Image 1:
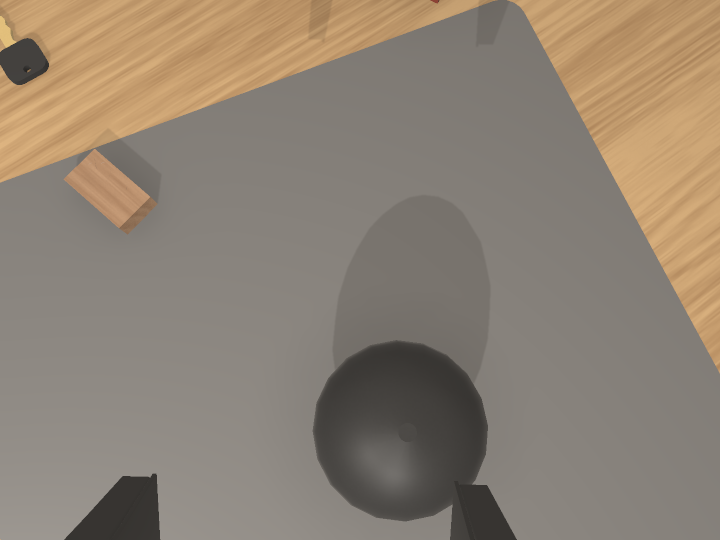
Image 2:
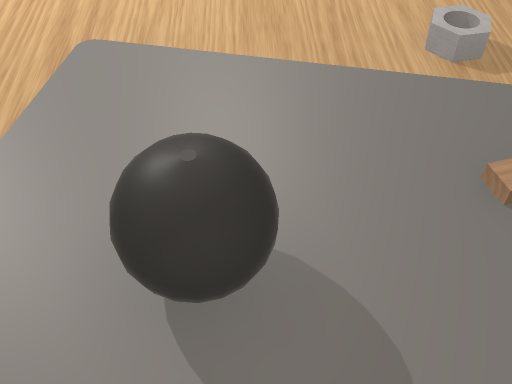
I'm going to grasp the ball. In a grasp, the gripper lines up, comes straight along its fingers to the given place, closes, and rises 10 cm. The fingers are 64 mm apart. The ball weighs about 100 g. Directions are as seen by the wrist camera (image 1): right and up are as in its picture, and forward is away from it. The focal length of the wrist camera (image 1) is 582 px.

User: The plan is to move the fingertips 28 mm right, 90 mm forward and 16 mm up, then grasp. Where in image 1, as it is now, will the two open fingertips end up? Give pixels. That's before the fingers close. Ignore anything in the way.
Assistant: (316, 367) and (487, 371)

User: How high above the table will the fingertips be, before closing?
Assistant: 55 mm

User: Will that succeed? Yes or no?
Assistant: No
